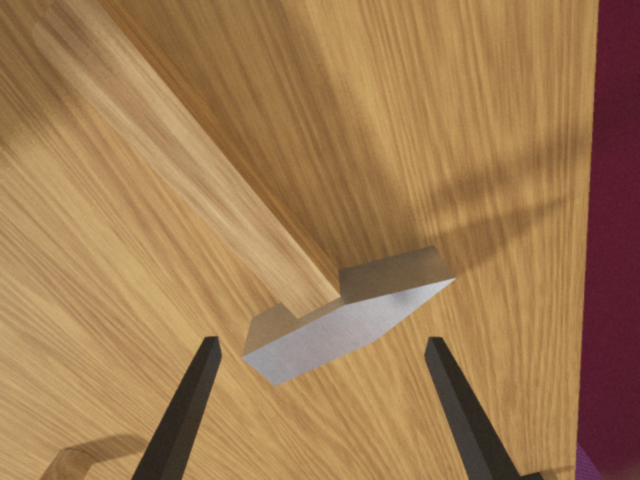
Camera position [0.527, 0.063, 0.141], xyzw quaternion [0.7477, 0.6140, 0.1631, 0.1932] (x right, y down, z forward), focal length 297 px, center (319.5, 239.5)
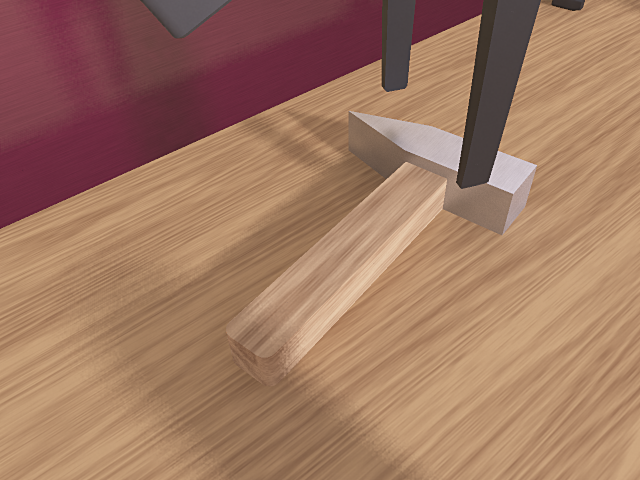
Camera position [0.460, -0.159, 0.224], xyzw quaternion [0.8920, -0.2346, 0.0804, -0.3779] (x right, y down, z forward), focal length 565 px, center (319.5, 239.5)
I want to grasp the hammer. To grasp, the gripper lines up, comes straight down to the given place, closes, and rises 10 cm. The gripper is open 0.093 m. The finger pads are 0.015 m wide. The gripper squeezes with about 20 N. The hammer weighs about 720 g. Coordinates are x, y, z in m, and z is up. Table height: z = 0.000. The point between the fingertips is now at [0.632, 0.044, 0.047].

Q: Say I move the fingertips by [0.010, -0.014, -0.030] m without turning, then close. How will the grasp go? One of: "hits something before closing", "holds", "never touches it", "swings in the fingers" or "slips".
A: hits something before closing
